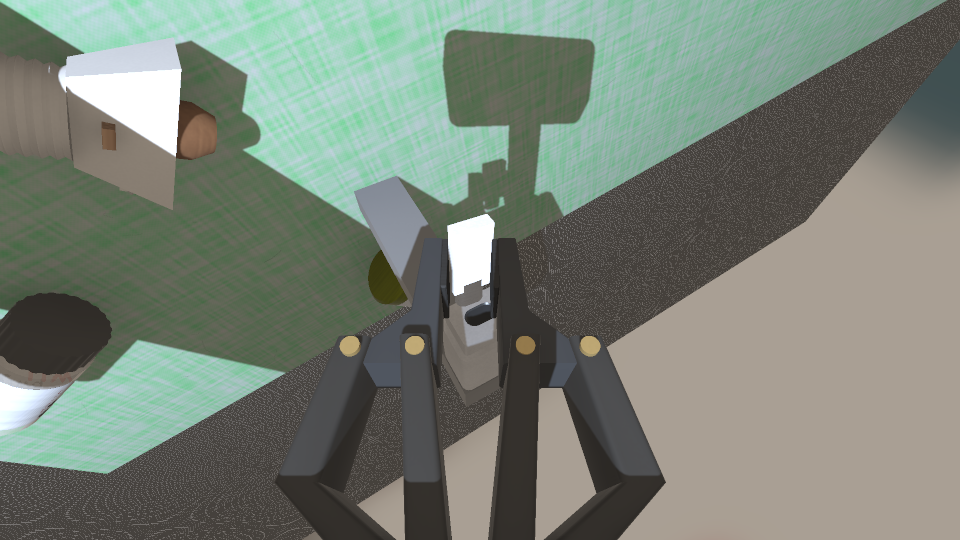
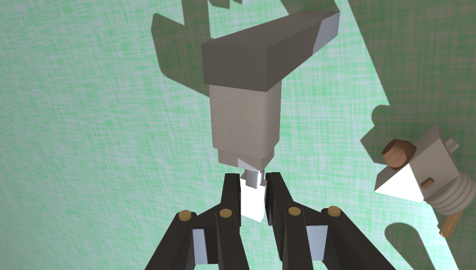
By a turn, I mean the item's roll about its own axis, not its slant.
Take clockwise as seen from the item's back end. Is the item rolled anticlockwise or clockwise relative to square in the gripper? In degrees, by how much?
28 deg anticlockwise
